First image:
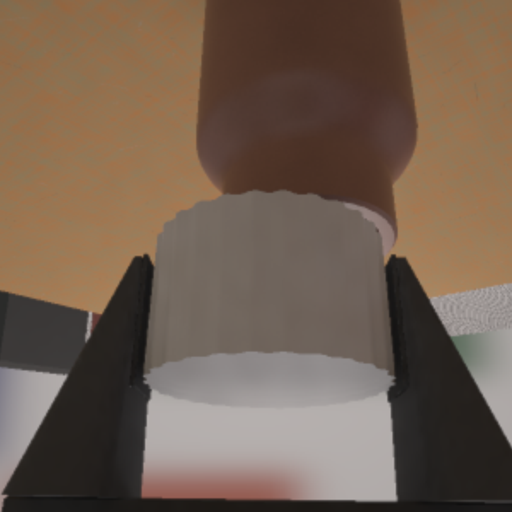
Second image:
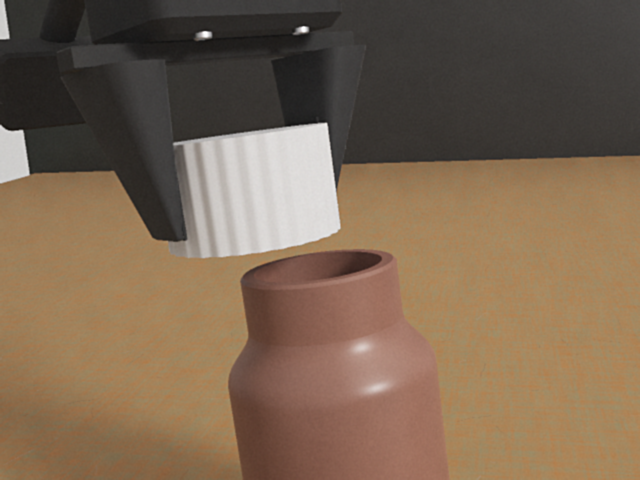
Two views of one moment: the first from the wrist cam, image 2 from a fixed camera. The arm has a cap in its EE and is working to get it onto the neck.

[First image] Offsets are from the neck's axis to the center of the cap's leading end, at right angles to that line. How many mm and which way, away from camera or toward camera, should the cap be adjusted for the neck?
16.0 mm away from the camera.
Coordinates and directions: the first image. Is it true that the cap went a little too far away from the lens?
No
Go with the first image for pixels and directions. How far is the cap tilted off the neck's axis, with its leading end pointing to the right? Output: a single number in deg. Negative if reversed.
0
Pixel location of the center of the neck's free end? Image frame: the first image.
(307, 246)
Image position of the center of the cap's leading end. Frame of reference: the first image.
(268, 253)
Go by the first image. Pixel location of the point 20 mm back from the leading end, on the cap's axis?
(268, 333)
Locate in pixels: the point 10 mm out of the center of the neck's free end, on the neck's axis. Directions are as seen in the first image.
(308, 279)
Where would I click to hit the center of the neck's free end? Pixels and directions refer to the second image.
(317, 265)
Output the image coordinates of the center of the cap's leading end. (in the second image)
(255, 238)
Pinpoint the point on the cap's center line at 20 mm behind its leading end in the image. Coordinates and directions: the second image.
(245, 174)
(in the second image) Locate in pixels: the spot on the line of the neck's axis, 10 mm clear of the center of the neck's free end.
(313, 233)
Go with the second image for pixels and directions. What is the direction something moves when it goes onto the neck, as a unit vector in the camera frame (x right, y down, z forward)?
[0.13, 0.98, 0.17]
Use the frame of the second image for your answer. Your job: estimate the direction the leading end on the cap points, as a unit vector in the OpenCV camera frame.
[0.13, 0.98, 0.17]
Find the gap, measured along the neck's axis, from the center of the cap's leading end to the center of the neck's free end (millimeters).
10.2
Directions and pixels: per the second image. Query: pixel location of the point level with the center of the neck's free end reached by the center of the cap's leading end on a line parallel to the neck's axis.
(260, 270)
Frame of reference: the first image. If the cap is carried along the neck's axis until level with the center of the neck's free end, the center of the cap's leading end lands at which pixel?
(269, 216)
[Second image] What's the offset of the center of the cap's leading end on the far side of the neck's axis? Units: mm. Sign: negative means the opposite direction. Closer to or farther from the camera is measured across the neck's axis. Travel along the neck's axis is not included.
6.2
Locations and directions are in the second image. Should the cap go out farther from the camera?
No
